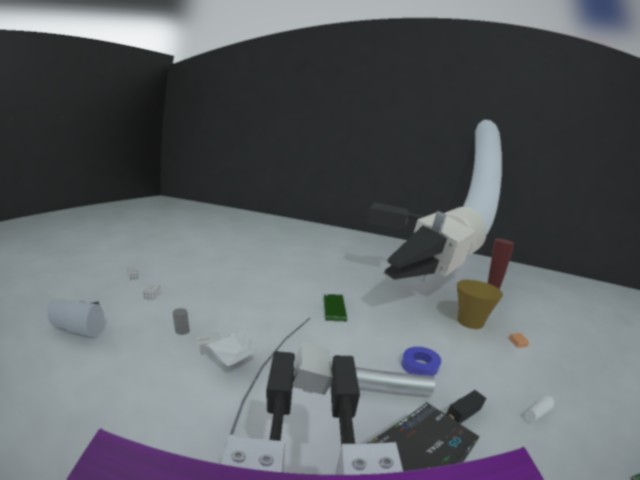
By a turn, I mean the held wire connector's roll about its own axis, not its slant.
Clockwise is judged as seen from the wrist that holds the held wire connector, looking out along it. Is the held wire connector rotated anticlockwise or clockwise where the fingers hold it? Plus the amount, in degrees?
17 deg clockwise
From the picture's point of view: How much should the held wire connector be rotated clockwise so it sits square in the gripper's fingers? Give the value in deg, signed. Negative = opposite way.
-17
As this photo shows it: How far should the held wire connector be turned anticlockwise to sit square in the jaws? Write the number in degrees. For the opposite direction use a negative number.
17
